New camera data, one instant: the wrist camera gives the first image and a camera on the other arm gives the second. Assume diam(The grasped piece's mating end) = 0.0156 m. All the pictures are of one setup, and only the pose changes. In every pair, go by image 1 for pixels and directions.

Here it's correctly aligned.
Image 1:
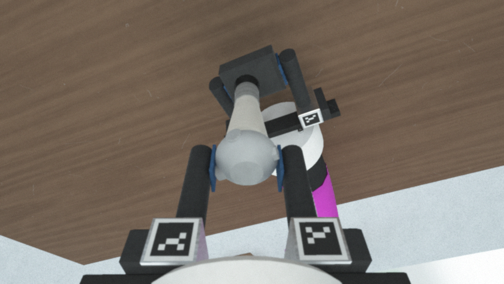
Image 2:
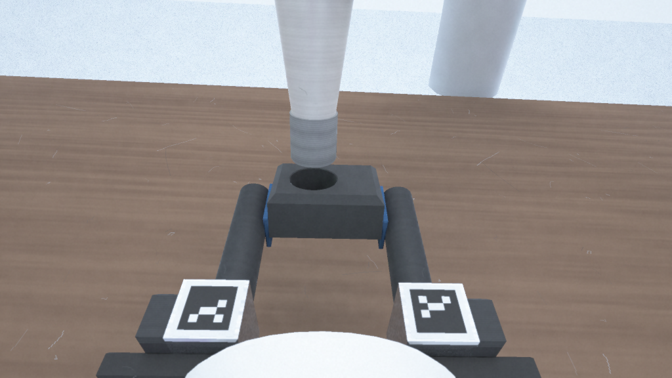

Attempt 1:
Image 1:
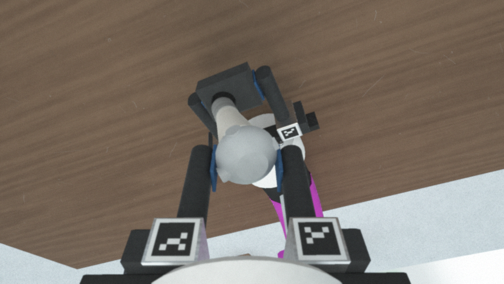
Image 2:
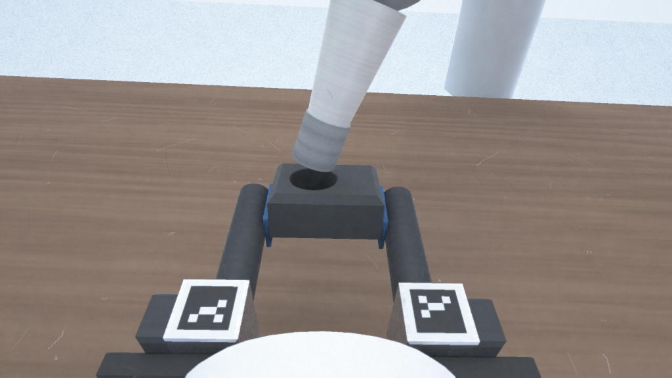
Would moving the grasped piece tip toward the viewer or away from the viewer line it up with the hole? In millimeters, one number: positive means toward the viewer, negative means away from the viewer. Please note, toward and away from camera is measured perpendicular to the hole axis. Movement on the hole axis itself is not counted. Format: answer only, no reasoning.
0
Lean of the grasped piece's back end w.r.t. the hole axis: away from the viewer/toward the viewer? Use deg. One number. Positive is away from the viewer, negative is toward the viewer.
-13
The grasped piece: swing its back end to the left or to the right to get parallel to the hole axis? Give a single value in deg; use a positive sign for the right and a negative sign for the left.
-13
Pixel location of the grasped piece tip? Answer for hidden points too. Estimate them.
(222, 107)
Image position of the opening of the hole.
(223, 102)
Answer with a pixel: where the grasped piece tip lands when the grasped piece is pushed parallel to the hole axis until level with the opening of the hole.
(223, 102)

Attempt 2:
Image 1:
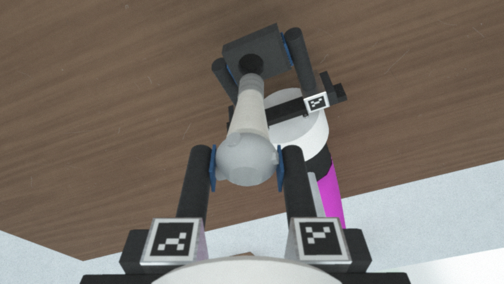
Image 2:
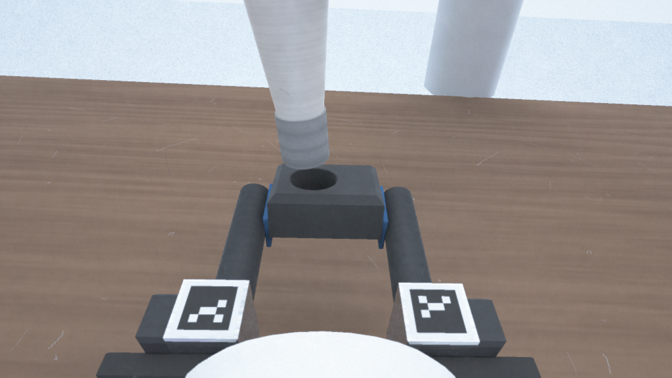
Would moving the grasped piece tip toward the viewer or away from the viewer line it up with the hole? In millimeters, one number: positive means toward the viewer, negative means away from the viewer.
+6
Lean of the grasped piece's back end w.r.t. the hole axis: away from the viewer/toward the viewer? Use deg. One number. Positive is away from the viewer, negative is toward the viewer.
+7
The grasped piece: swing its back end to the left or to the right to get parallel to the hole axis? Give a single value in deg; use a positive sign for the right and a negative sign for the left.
+3
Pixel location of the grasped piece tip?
(251, 83)
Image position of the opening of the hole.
(251, 66)
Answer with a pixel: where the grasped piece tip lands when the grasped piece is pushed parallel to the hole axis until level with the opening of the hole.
(251, 75)

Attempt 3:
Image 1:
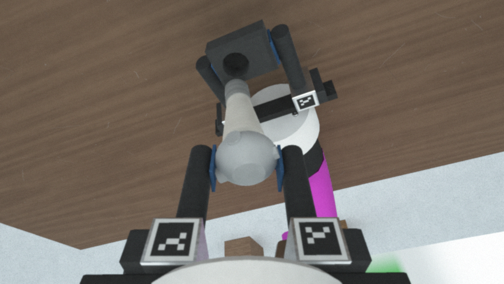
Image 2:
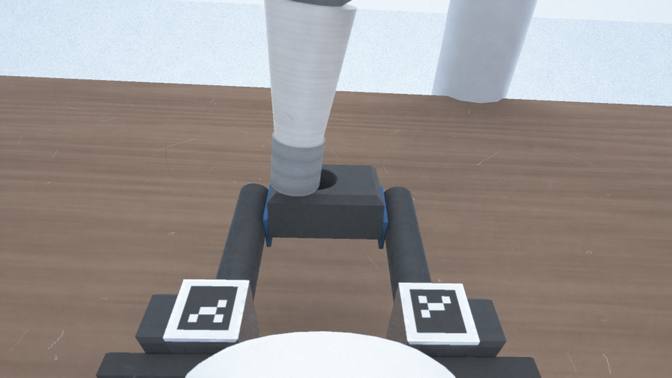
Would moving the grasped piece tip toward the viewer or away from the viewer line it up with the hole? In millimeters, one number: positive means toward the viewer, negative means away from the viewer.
+14
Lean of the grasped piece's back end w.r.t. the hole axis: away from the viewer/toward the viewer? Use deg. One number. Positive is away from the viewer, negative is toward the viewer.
-1
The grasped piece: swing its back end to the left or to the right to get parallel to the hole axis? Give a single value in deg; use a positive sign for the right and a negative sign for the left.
-6
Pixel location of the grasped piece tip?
(236, 89)
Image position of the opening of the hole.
(236, 65)
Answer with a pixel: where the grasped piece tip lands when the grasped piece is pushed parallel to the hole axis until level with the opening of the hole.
(236, 85)

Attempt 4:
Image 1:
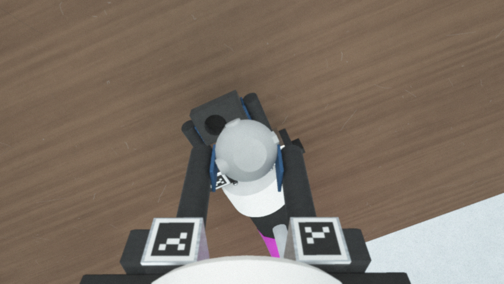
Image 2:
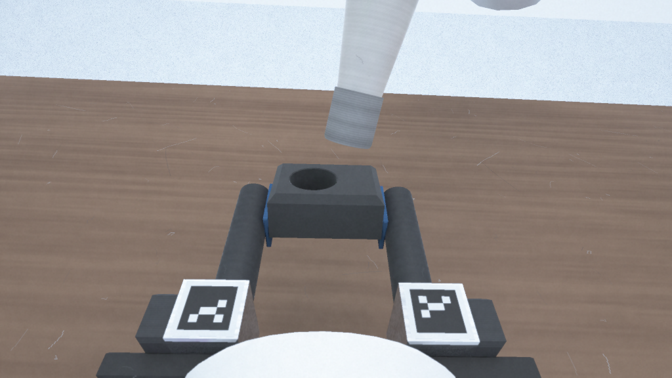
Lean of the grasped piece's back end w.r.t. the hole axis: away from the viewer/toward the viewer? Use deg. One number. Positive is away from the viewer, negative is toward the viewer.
-17
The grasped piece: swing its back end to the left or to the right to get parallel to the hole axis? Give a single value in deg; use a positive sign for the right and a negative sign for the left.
-4
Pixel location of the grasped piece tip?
(232, 134)
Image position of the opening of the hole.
(215, 125)
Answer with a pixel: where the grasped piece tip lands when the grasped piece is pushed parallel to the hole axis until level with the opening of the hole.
(231, 125)

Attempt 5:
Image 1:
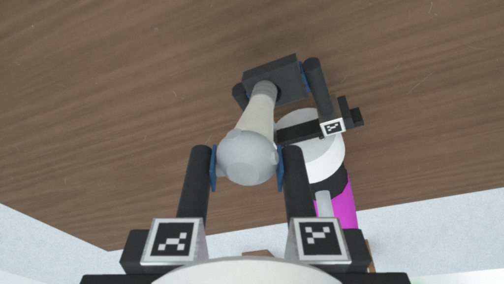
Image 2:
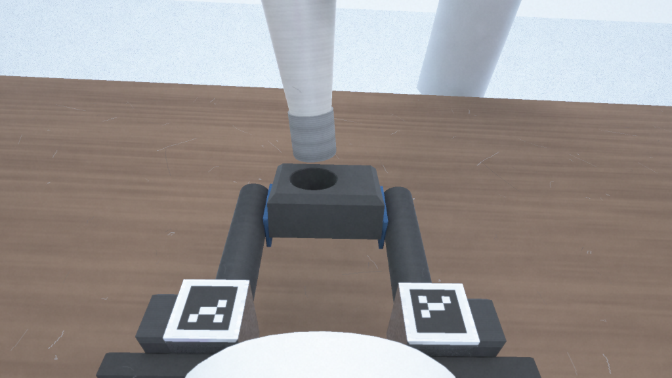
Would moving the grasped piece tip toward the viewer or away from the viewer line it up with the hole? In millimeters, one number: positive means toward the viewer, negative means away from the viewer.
-6
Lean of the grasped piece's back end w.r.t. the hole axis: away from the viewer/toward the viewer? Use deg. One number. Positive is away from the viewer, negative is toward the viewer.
+1
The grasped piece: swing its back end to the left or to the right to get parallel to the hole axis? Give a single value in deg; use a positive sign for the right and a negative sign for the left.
+6
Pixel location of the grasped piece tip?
(265, 90)
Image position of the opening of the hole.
(269, 93)
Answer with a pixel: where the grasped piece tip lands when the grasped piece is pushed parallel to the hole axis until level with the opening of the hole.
(265, 85)
